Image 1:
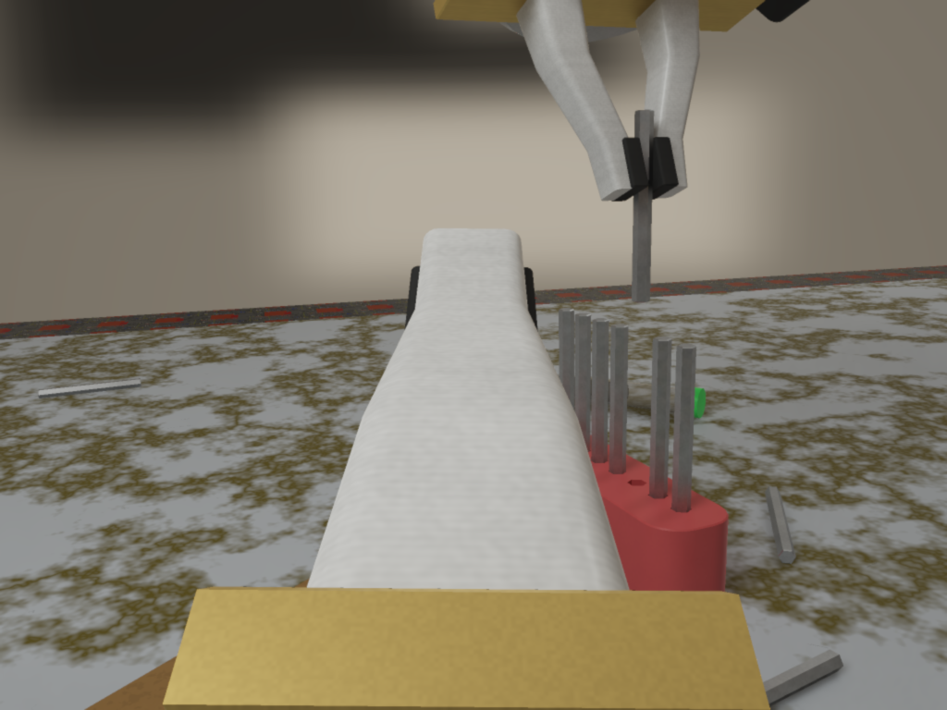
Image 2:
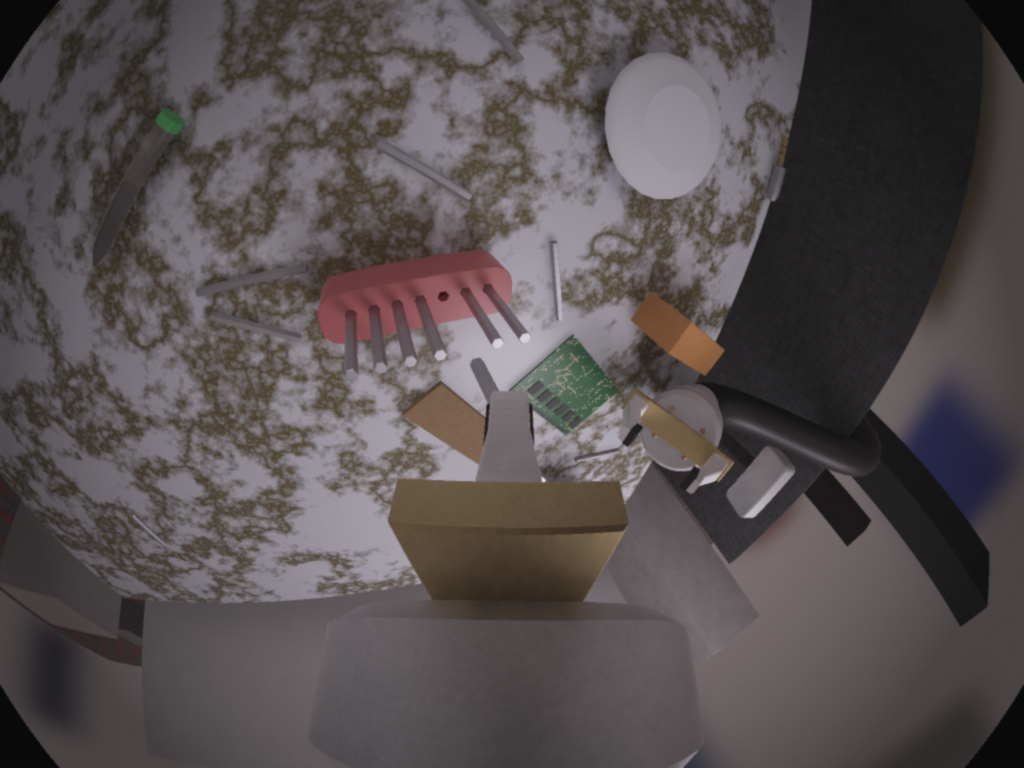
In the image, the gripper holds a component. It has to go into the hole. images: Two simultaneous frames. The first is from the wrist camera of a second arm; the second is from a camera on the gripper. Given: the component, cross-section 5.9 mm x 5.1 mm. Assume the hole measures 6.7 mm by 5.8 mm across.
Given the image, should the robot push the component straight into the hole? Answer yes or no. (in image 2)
Yes. It's lined up and straight, so push it straight in.
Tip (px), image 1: [640, 301]
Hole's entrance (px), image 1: [637, 482]
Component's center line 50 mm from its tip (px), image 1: [643, 142]
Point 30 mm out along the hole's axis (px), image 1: [638, 397]
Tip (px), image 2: [476, 362]
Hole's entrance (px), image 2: [443, 296]
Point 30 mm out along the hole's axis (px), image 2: [456, 323]
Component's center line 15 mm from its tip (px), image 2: [488, 386]
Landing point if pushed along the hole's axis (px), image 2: [443, 296]
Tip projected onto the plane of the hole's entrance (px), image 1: [637, 482]
